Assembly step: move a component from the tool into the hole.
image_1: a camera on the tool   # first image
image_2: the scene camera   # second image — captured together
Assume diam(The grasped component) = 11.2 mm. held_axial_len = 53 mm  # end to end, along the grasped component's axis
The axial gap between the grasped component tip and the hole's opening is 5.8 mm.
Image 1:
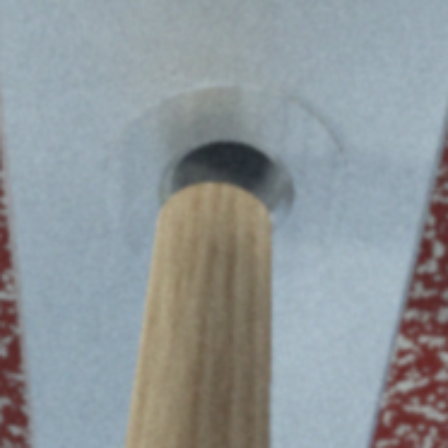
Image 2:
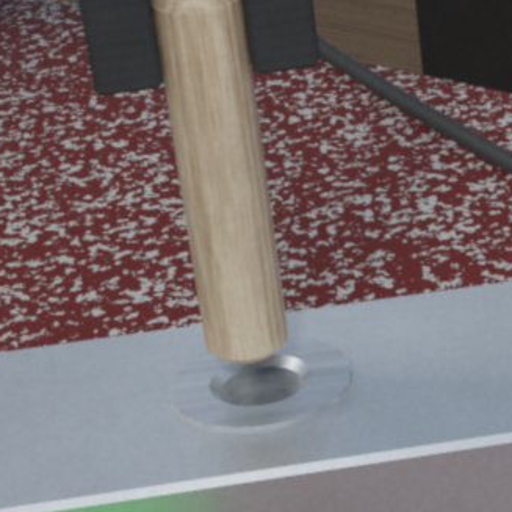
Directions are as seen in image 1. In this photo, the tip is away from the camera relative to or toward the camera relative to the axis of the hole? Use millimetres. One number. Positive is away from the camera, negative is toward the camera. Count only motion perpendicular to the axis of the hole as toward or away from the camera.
-1
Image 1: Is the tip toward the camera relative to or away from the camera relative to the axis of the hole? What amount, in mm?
Toward, 1 mm
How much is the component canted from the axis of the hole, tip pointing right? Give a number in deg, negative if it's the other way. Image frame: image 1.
+2
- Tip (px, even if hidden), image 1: (215,221)
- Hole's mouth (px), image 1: (226,195)
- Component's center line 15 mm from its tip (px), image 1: (207,326)
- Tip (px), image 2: (248,347)
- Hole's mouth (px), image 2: (260,379)
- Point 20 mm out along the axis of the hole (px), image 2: (241,250)
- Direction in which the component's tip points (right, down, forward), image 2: [0.04, 0.88, 0.48]
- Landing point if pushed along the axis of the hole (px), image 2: (253,384)
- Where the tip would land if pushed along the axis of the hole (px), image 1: (215,187)
